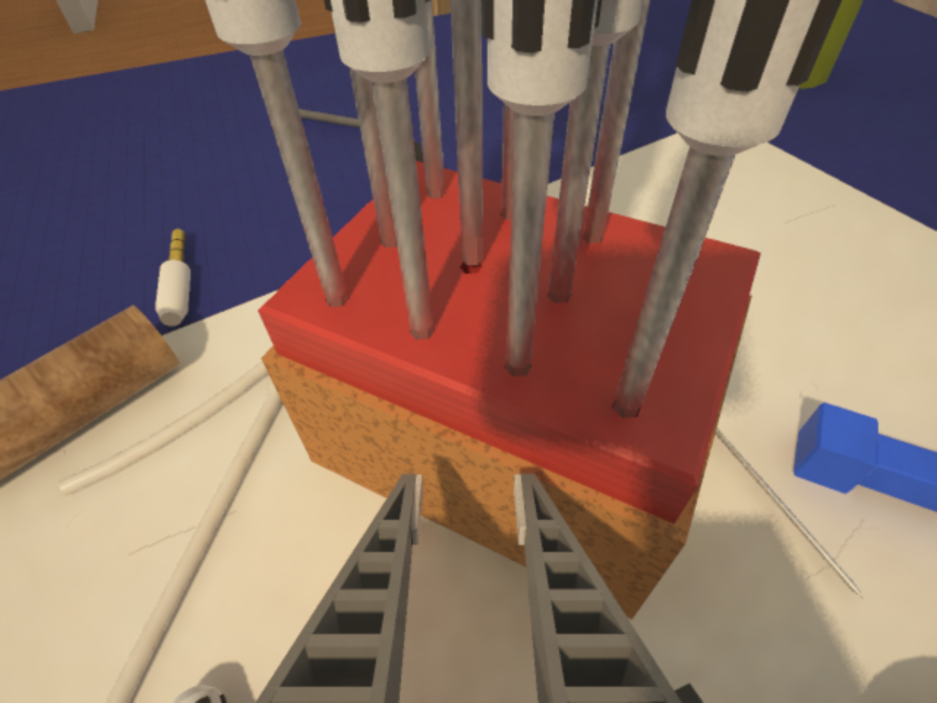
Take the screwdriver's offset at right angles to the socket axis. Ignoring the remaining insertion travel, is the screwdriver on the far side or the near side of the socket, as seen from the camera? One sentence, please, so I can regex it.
It is on the far side.

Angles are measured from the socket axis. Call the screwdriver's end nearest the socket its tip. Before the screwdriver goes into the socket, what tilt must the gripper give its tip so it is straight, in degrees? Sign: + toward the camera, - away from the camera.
+2°
